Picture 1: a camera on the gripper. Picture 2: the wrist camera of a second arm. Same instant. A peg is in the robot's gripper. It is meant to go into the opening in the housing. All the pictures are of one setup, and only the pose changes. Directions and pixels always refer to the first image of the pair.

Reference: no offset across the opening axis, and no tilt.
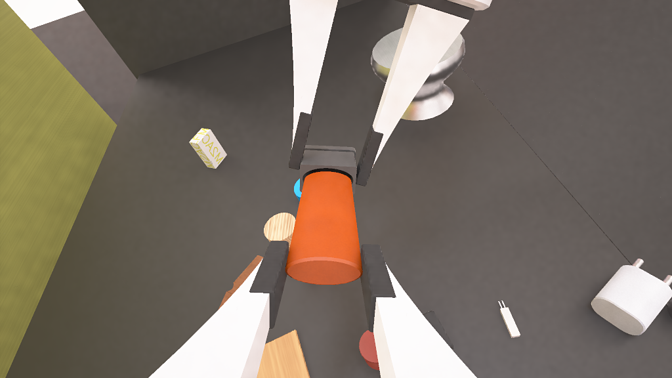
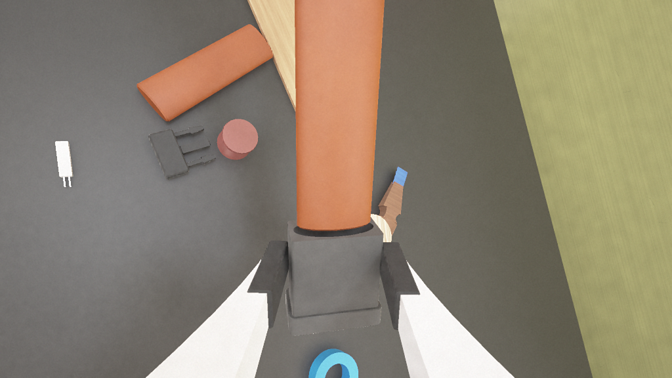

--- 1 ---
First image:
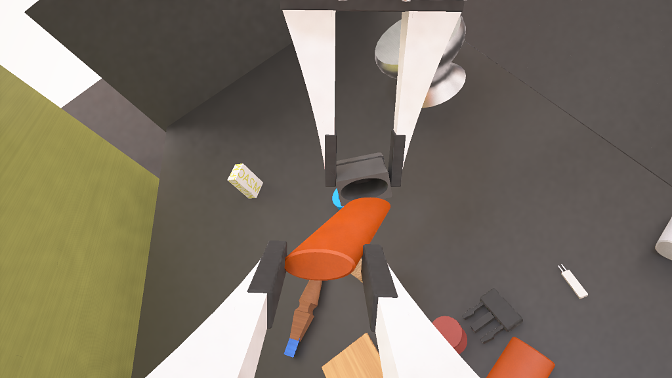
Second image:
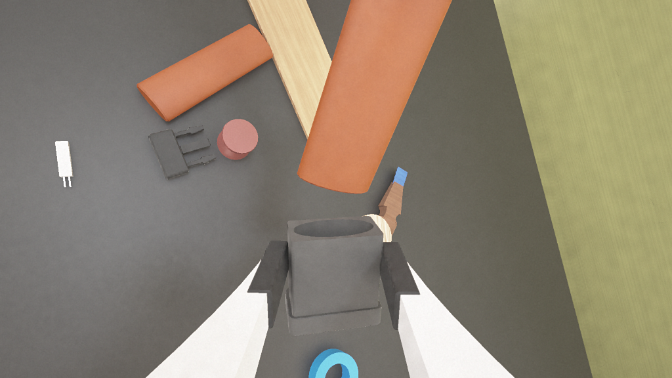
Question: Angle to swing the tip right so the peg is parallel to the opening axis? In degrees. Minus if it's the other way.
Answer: -14

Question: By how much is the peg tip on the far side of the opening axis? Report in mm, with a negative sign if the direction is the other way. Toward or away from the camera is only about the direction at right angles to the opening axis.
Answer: 5

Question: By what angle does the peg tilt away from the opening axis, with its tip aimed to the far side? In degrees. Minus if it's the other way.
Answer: 15
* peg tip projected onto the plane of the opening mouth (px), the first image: (365, 196)

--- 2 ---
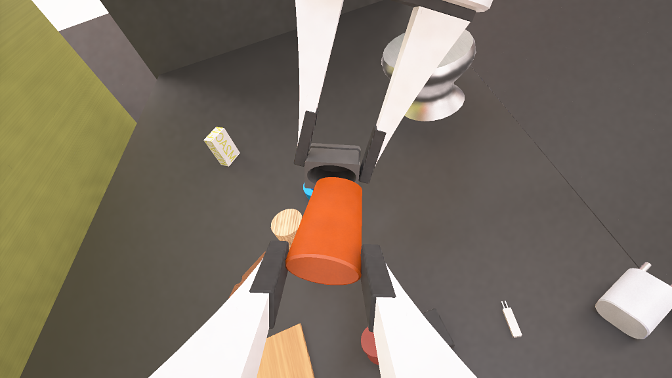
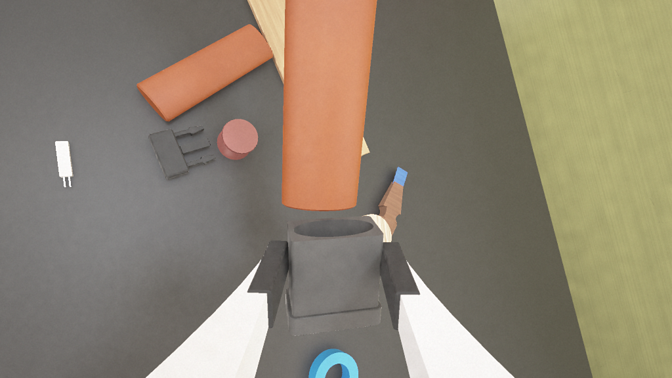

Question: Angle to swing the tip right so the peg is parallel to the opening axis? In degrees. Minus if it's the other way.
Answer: -2

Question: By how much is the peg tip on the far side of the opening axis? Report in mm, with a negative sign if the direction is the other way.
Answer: 3

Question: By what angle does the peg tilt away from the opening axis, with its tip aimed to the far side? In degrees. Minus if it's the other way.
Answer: 2
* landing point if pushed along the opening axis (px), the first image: (339, 182)

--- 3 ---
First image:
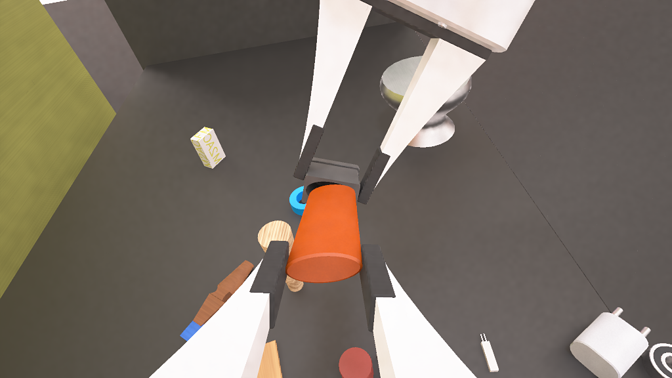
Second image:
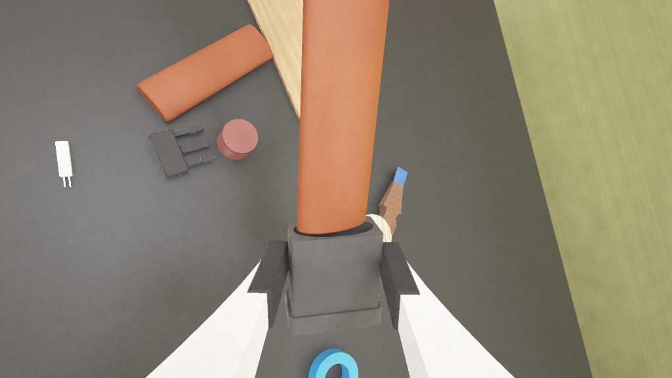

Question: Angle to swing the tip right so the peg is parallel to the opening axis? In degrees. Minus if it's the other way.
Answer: -1

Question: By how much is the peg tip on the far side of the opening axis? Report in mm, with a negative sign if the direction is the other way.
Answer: 0

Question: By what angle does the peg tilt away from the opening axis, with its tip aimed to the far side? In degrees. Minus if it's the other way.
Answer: 3
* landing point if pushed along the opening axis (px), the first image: (332, 193)
